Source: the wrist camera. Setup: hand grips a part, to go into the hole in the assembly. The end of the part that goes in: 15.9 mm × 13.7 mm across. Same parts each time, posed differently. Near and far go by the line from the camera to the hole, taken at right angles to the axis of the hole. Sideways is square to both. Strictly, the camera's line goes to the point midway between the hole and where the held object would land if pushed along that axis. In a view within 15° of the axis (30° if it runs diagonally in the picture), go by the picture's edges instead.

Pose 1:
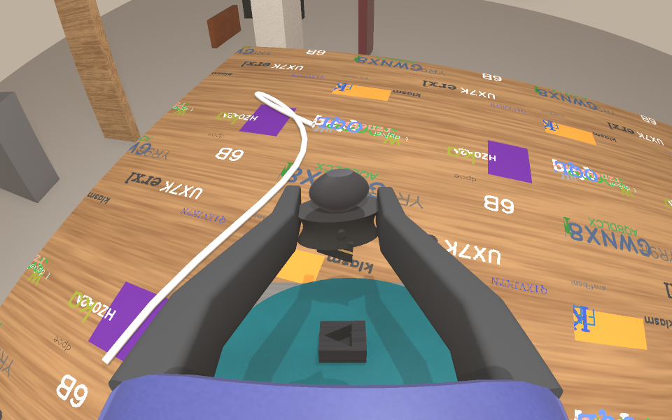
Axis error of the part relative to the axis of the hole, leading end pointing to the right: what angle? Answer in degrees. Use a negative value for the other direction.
-1.4
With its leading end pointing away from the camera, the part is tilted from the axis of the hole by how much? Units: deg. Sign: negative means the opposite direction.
17.3
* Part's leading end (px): (338, 250)

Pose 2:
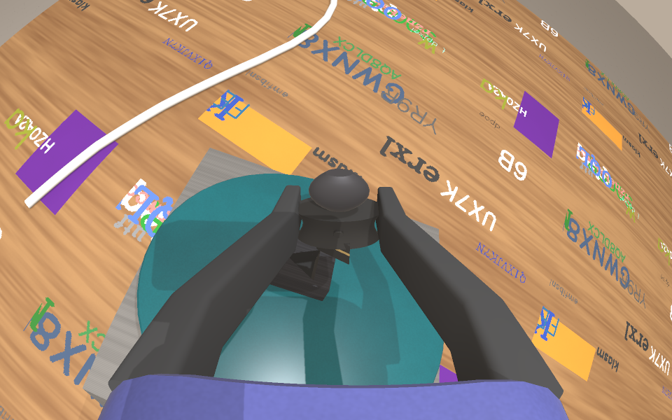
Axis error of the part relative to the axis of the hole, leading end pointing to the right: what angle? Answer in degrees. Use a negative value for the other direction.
18.2
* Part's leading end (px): (338, 250)
